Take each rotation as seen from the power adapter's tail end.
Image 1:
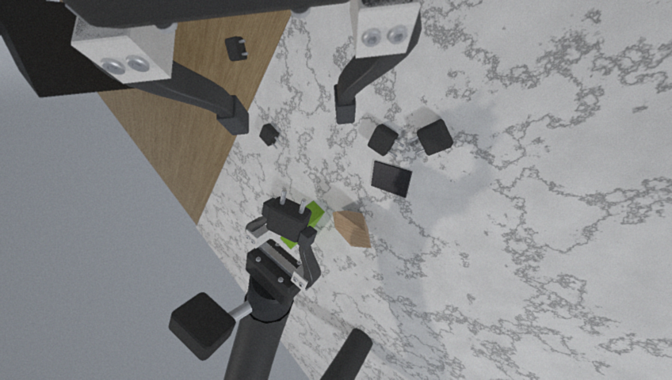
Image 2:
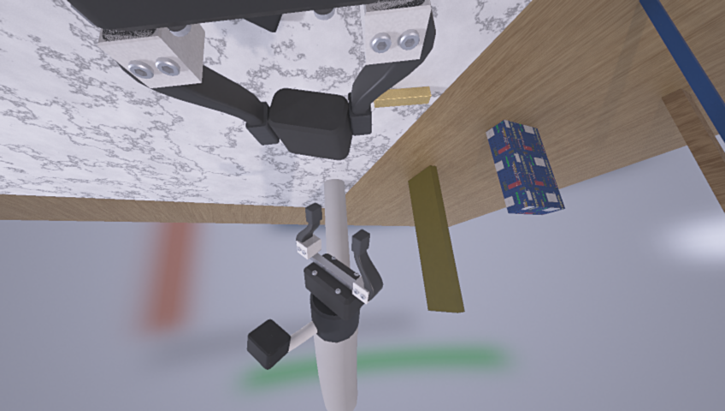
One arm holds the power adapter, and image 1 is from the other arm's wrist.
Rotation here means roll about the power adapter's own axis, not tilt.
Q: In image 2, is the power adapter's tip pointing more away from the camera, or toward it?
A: away
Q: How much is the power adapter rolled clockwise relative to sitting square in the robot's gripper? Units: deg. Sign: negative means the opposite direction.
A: 15.4
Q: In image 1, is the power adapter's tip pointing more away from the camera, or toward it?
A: toward
